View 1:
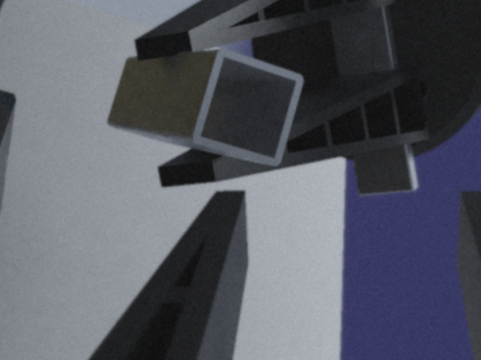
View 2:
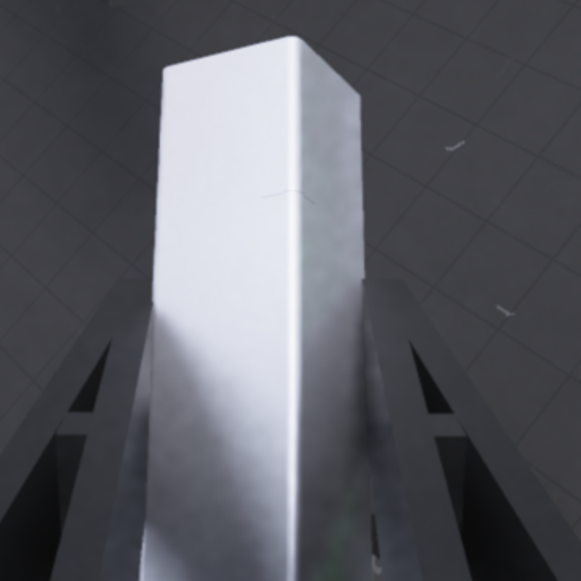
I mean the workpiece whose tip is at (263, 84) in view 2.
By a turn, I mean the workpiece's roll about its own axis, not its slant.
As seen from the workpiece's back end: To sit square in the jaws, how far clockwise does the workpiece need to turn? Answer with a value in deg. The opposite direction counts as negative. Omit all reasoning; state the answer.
28
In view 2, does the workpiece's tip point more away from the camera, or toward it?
away
